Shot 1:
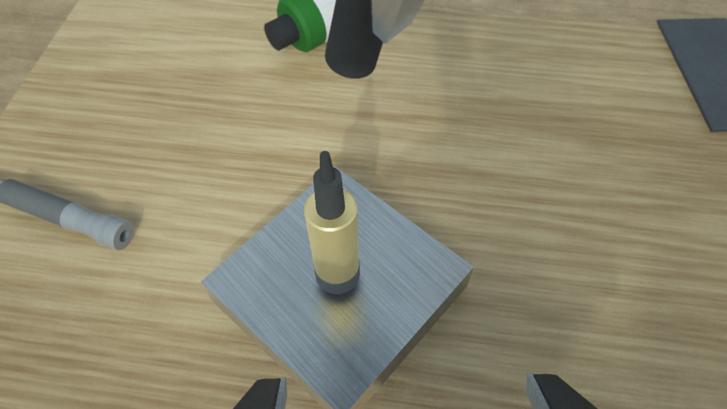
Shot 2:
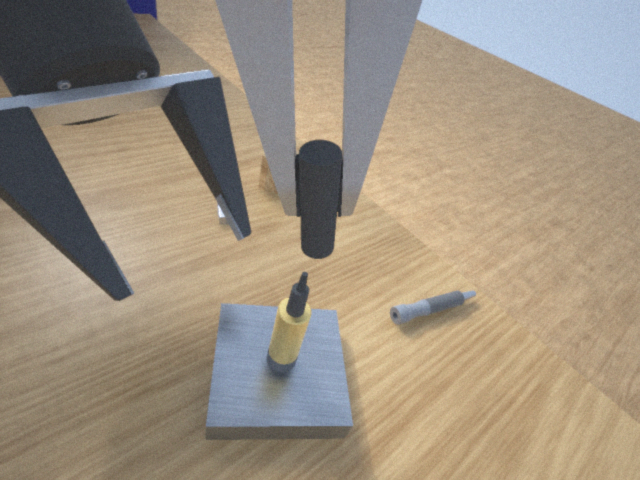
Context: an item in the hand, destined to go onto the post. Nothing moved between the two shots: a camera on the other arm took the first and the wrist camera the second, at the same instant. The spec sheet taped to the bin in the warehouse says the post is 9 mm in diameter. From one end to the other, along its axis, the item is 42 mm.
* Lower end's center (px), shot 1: [350, 59]
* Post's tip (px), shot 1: [324, 154]
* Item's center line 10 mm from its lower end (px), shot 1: [358, 27]
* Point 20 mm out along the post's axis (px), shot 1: [319, 101]
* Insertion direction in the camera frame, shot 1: [0.01, 0.55, 0.83]
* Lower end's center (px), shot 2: [317, 246]
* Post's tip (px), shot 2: [305, 273]
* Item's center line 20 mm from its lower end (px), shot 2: [318, 207]
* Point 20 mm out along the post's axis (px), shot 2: [314, 240]
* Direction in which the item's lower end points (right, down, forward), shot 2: [-0.02, 0.64, 0.76]
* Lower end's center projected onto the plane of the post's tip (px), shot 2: [304, 292]
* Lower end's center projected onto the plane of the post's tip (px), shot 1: [353, 134]
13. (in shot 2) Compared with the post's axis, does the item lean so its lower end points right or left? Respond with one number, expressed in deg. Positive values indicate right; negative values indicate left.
9
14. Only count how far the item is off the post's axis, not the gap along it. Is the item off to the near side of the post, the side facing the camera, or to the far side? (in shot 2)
near
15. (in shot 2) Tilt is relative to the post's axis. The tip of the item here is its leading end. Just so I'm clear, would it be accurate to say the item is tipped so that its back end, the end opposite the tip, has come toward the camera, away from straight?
Yes
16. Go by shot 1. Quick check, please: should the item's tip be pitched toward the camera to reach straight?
Yes
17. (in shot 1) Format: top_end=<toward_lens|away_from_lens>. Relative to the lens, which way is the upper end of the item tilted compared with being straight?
top_end=toward_lens
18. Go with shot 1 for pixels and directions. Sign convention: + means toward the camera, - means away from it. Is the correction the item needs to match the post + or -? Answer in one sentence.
The correction is +.
